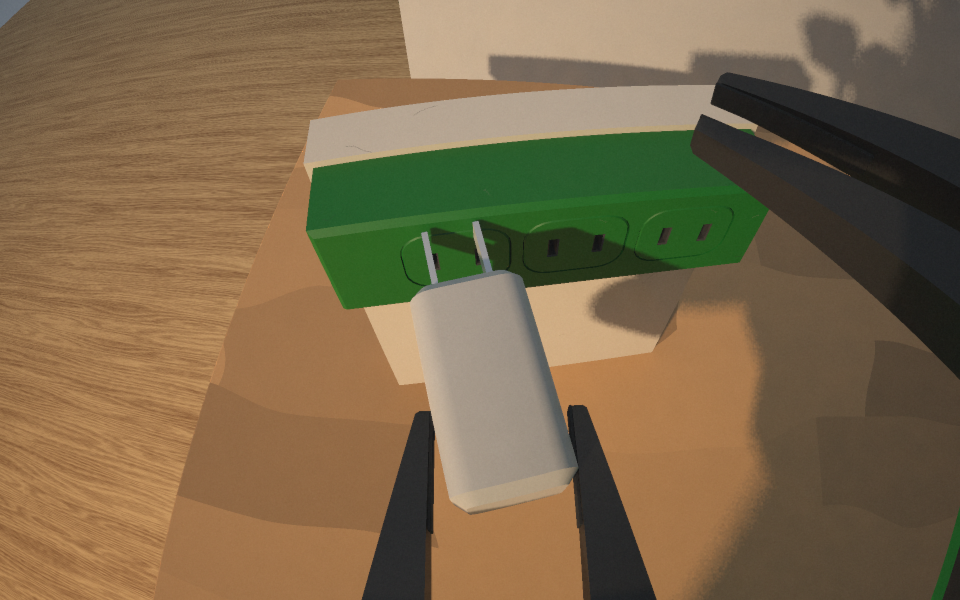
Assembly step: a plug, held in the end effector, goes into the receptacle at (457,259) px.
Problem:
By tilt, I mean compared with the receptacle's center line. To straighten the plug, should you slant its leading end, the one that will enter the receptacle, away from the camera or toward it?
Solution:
away
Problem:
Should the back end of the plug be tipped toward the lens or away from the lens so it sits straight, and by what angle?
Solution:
Toward the lens, 4°
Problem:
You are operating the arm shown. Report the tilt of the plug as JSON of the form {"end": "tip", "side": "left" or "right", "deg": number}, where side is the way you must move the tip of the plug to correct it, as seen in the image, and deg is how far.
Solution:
{"end": "tip", "side": "right", "deg": 6}
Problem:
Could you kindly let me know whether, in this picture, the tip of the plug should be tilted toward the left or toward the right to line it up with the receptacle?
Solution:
The tip should be tilted toward the right.
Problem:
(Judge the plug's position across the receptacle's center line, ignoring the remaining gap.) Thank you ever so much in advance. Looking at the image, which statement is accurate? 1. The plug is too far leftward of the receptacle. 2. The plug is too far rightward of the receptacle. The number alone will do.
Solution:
1
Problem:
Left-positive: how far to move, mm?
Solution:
-0.9 mm
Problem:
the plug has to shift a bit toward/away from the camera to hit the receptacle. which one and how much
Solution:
away, 12.8 mm
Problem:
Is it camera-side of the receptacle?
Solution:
Yes.
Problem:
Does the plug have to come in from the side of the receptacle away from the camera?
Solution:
No
